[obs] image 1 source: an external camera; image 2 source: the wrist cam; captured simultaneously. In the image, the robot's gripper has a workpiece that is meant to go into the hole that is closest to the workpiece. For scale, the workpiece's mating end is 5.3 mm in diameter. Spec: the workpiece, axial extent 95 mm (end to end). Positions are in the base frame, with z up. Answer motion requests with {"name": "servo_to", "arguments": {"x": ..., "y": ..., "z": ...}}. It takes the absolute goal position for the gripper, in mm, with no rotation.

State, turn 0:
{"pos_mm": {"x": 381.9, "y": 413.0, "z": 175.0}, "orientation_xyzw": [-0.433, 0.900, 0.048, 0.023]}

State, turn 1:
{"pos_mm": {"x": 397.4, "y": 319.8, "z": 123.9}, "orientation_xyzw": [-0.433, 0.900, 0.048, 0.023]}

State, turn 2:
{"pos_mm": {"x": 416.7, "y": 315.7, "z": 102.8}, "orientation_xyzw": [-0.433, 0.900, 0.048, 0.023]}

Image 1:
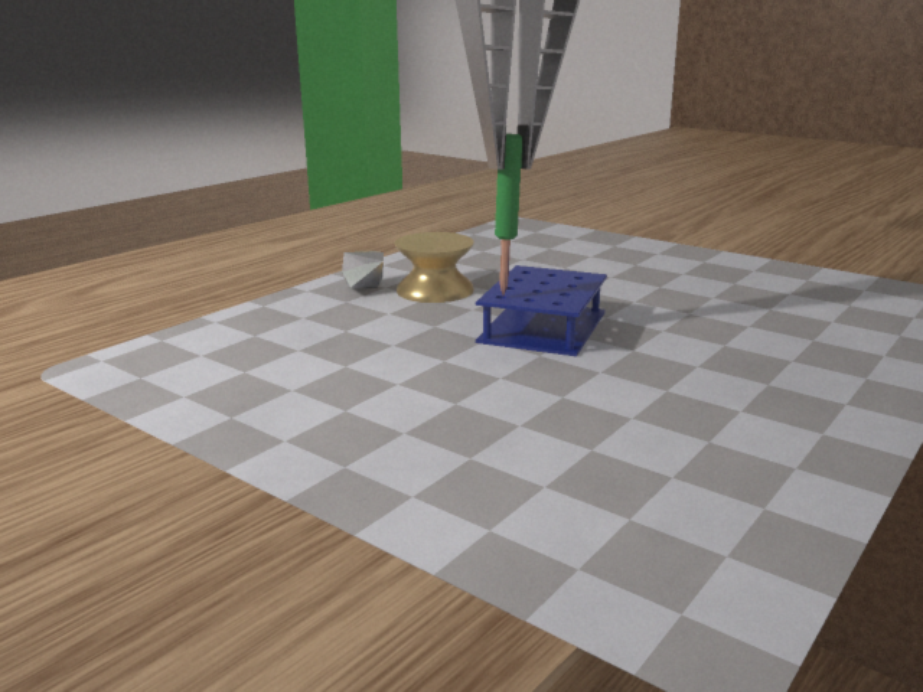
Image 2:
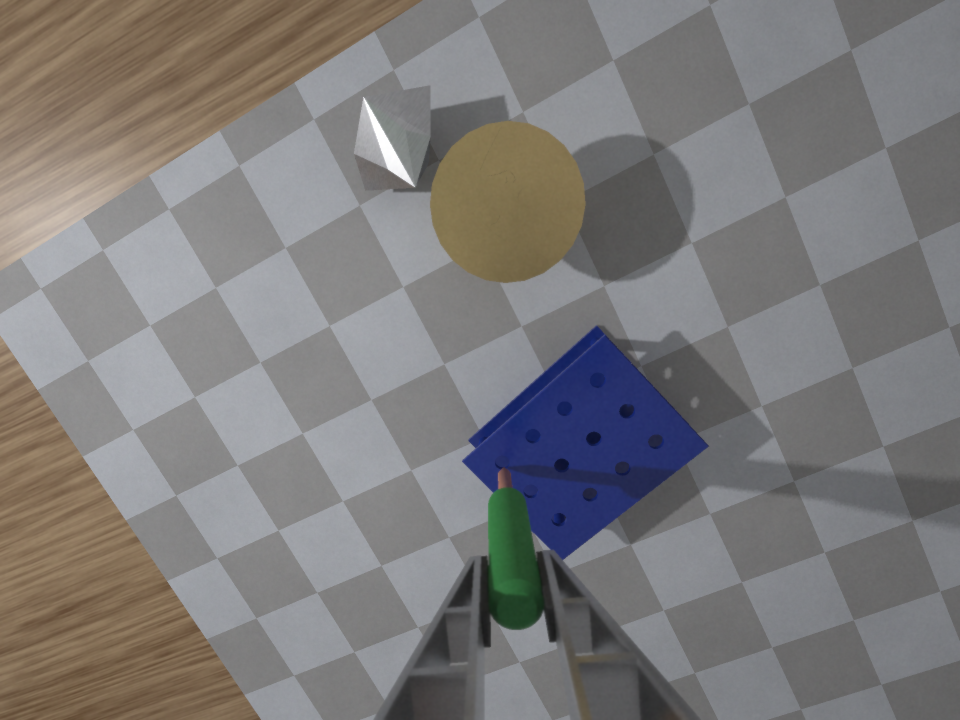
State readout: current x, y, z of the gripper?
{"x": 416.7, "y": 315.7, "z": 102.8}
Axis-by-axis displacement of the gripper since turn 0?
{"x": 34.8, "y": -97.3, "z": -72.2}
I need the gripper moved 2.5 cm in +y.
{"name": "servo_to", "arguments": {"x": 416.7, "y": 340.7, "z": 102.8}}
